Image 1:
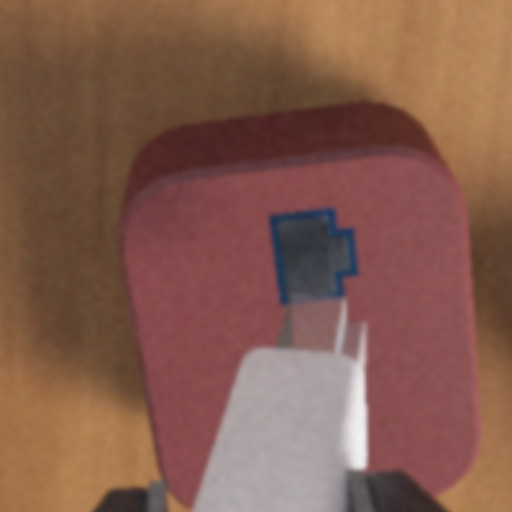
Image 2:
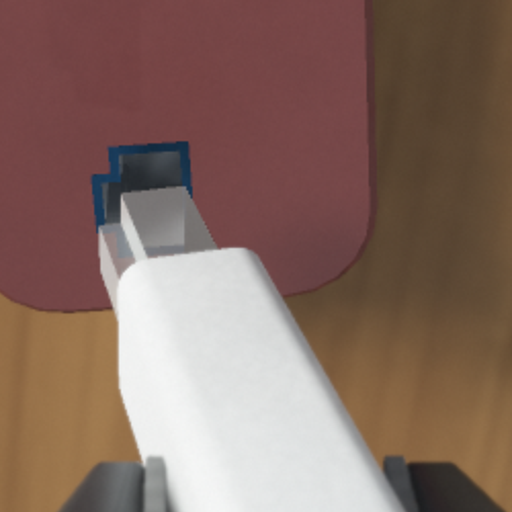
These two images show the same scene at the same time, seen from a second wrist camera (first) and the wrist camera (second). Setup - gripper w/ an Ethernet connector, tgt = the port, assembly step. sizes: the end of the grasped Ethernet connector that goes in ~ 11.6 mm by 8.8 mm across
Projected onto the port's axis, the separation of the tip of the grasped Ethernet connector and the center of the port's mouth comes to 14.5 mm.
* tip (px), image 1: (319, 336)
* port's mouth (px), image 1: (307, 257)
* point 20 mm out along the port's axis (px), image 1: (323, 338)
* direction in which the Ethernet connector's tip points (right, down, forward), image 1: [0.24, -0.30, 0.92]
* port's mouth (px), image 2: (152, 200)
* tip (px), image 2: (152, 239)
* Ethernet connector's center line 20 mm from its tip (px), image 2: (203, 356)
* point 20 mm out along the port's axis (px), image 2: (152, 297)
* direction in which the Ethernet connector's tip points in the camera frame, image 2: [-0.24, -0.31, 0.92]
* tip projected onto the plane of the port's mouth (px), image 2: (152, 174)
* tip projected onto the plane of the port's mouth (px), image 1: (308, 278)
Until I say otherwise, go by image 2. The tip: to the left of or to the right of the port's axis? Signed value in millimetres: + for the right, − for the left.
0.0
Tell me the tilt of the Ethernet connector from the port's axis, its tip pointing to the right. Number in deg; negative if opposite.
-13
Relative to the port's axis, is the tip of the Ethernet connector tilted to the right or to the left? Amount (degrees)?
13° left
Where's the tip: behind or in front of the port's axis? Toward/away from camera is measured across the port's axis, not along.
in front
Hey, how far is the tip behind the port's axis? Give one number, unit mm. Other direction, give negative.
-3.2
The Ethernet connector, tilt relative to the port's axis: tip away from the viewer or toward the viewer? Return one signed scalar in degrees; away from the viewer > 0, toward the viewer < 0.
-1
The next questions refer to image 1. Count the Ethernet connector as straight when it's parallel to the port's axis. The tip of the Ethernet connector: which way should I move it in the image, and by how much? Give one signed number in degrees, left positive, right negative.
12°
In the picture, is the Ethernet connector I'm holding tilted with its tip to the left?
No
